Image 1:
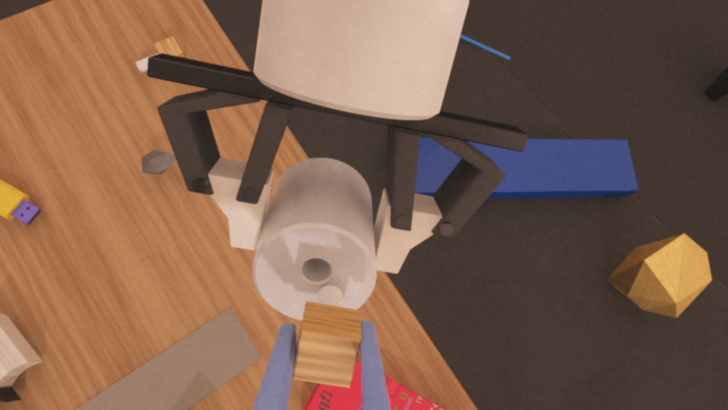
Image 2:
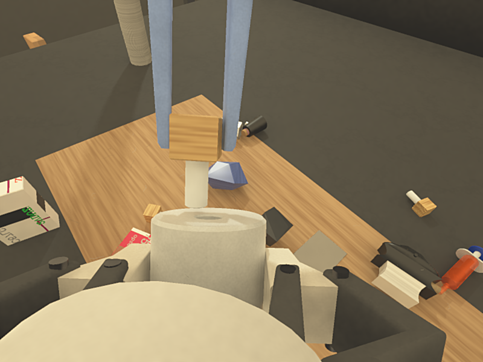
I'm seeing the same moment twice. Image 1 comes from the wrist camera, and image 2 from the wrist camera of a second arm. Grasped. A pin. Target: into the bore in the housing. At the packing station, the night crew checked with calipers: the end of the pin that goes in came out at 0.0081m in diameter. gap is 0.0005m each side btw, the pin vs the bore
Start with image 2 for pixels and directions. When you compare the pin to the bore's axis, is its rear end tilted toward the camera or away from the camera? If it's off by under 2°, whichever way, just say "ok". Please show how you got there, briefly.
Leading end at (196, 205)
30 mm back along its center line: (198, 121)
If it were straight, that would be at (198, 122)
The difference has a component of 2.4 px toward the camera
At about 0.5 px/mm, that's 2.4 / 0.5 = 4.8 mm
Its rear end leans asin(4.8 / 30) = 9° that way, so its leading end points away from the camera
Answer: toward
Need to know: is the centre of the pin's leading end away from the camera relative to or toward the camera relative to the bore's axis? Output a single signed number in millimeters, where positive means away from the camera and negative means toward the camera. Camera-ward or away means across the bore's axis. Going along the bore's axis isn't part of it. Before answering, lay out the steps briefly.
Image 2: leading end at (196, 205), bore at (209, 216)
Image 1: leading end at (330, 296), bore at (316, 271)
Let g be the gap along the axis, d the offset away from image 2's camera, and s the offset to the right in image 2
s ≈ -4.6 mm
In image 2 it looks 4.1 mm out along the axis: 0.98 g + 0.18 d = 4.1
In image 1 it looks 7.3 mm out along the axis: 0.61 g + 0.79 d + 0.05 s = 7.3
Solving: g = 2.8 mm, d = 7.3 mm
Answer: 7.3
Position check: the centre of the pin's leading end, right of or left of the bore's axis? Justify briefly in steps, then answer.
Leading end at (196, 205), bore at (209, 216)
Gap along the axis ≈ 2.8 mm
Pushed straight in, it lands at (195, 213)
Its miss has a component of 13.3 px left
Scale that way ≈ 2.86 px/mm
Offset = 13.3 / 2.86 = 4.7 mm
Answer: left
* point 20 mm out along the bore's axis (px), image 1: (312, 315)
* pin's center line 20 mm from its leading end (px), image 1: (327, 333)
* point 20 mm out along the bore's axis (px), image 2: (210, 158)
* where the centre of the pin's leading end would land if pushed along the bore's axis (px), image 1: (330, 290)
